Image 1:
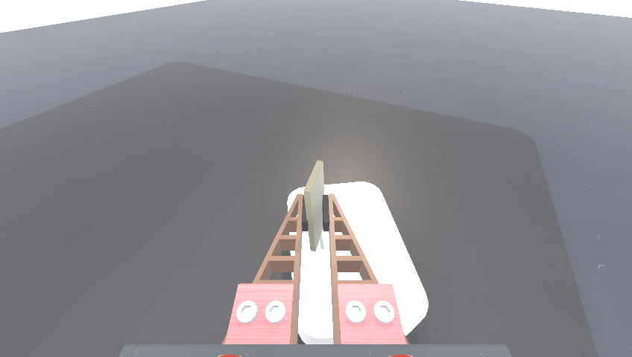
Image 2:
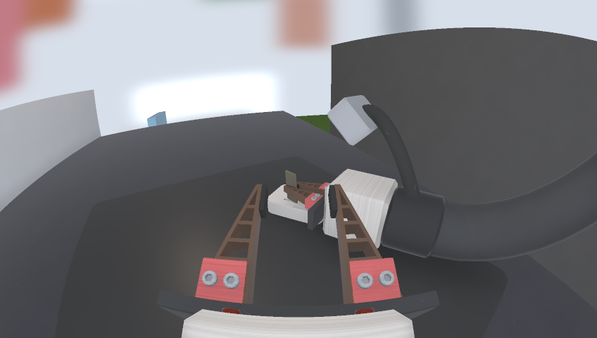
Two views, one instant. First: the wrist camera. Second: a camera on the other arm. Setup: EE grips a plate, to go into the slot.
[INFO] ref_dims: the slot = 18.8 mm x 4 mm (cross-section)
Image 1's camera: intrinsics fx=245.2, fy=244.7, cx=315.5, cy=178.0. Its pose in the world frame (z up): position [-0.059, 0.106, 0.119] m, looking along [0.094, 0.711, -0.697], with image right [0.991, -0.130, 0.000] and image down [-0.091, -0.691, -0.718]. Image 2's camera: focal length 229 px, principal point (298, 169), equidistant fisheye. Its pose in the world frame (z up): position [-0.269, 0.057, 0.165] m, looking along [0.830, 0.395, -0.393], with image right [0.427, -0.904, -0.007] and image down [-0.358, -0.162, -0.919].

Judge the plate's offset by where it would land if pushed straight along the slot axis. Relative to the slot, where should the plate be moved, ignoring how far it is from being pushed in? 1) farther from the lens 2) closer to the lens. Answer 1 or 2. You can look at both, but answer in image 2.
1
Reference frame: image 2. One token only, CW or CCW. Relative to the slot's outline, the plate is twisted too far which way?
CW
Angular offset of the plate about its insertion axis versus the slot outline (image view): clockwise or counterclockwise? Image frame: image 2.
clockwise
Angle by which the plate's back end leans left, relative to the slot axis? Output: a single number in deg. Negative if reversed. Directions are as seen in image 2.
2.5
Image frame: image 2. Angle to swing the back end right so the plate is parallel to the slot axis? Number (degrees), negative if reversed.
2.5
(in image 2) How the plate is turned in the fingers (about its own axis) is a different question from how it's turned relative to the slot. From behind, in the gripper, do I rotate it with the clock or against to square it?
against
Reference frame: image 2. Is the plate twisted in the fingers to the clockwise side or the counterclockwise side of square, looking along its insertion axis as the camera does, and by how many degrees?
the clockwise side, 16.1 degrees
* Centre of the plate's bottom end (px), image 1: (318, 235)
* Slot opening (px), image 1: (317, 231)
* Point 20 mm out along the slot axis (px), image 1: (317, 205)
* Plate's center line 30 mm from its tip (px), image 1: (315, 192)
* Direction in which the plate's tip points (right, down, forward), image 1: [0.05, 0.73, 0.68]
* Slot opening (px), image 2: (290, 200)
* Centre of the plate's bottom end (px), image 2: (292, 200)
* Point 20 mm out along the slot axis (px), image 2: (290, 186)
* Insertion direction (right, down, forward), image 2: [0.01, 0.92, 0.39]
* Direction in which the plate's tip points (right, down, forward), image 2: [0.05, 0.91, 0.42]
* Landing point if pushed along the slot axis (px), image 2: (292, 200)
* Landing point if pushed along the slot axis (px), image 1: (318, 236)
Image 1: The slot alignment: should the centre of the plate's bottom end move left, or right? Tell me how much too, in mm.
0 mm
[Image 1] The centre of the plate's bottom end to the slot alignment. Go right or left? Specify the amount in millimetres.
0 mm
